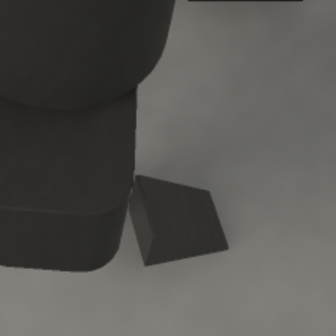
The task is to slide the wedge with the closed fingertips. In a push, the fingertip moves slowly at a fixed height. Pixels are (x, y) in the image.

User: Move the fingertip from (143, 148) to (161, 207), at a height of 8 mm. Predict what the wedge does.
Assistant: It slides along with almost no turn.
